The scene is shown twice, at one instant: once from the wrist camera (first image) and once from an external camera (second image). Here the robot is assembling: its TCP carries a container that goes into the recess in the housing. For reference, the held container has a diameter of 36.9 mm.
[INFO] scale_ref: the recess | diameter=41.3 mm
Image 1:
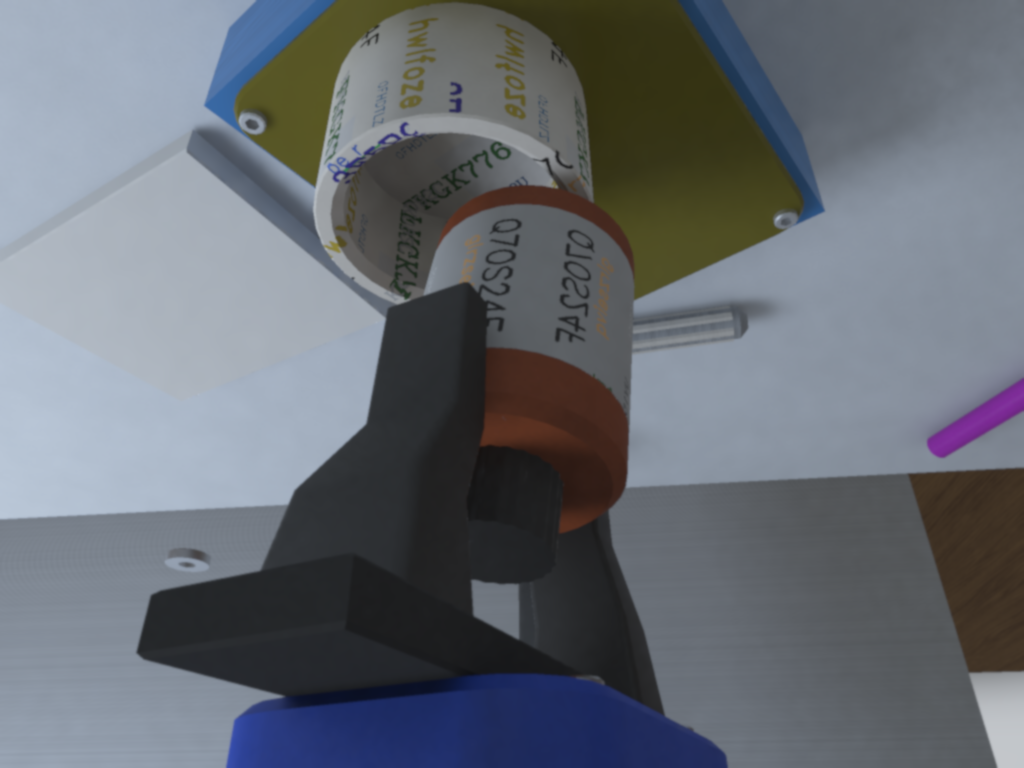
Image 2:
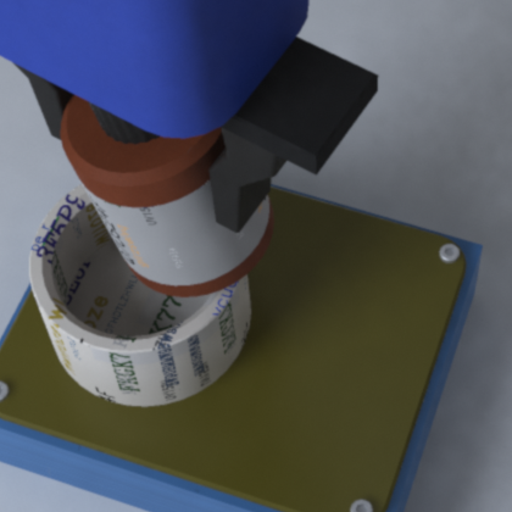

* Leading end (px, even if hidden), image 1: [535, 261]
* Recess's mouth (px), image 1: [455, 231]
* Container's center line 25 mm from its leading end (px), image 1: [520, 359]
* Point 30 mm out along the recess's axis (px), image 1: [448, 365]
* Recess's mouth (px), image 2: [136, 255]
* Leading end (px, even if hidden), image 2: [200, 234]
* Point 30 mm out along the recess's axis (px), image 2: [120, 187]
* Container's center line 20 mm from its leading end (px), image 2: [178, 187]
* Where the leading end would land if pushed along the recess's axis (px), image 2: [201, 240]
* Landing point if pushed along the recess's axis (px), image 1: [535, 249]

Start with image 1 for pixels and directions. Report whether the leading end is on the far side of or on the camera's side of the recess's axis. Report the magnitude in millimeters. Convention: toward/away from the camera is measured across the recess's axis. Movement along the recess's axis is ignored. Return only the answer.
5 mm to the far side

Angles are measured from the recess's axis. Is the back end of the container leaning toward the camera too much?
Yes

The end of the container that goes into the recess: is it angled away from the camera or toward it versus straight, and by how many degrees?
Away from the camera, 7°

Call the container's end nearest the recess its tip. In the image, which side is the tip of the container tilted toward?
Right

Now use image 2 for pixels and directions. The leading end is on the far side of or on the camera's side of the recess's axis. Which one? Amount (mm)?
0 mm
